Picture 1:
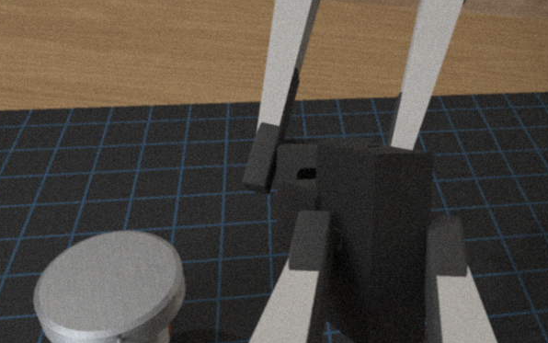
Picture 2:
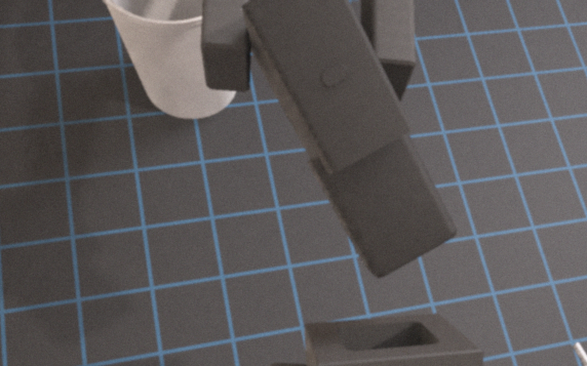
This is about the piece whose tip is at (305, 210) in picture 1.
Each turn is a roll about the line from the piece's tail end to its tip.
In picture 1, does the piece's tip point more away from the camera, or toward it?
Away
